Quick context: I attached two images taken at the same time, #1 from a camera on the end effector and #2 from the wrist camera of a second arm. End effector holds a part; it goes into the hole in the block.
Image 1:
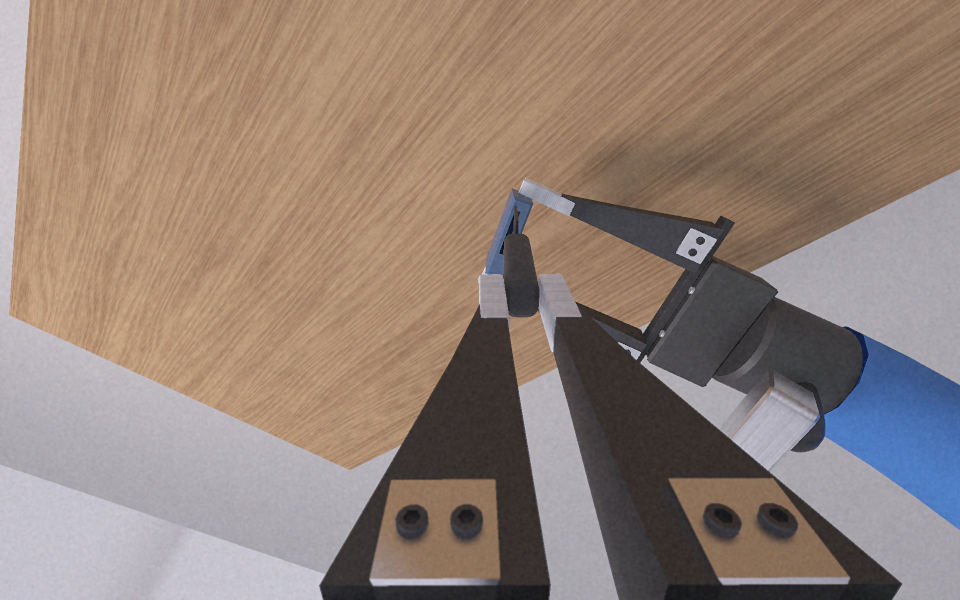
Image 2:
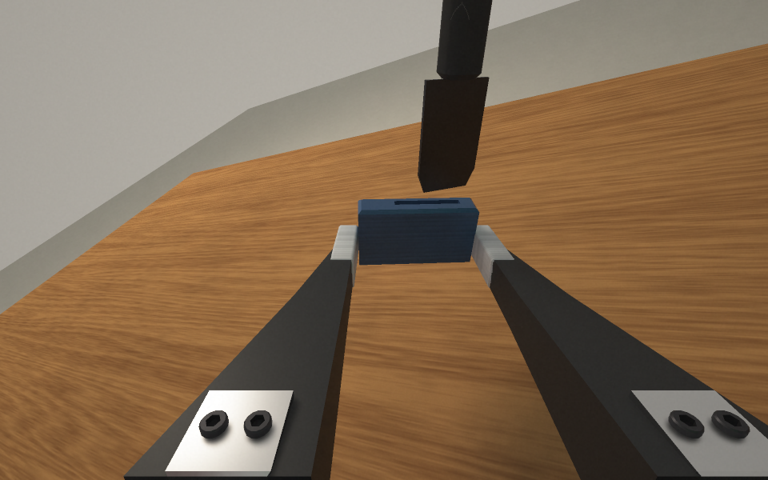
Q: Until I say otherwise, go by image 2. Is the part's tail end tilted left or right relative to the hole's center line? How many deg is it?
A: Left, 0.3°

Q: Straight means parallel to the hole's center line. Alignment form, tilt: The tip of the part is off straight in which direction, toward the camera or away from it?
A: The tip is off straight by 1.8° toward the camera.

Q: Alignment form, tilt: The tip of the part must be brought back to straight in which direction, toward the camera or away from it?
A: The tip must be brought back 1.8° away from the camera.

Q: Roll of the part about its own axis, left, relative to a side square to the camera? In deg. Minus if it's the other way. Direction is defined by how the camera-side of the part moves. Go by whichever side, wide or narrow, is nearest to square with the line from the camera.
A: -34.3

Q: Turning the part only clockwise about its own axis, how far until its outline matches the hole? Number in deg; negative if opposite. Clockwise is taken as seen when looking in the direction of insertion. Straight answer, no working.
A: 19.1

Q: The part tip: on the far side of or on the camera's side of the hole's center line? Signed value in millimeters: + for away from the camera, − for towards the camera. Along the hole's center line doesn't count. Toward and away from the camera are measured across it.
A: 2

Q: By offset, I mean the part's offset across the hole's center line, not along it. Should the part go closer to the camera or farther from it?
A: Closer
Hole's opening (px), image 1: (509, 233)
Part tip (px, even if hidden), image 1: (514, 225)
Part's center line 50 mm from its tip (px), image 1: (516, 250)
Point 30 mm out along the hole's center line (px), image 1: (511, 247)
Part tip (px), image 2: (444, 188)
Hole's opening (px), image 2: (427, 202)
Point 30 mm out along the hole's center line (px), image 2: (433, 136)
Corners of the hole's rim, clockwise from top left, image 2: (394, 201), (458, 199), (460, 203), (394, 204)
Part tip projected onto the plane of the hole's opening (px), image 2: (443, 202)
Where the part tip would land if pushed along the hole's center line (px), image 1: (513, 222)
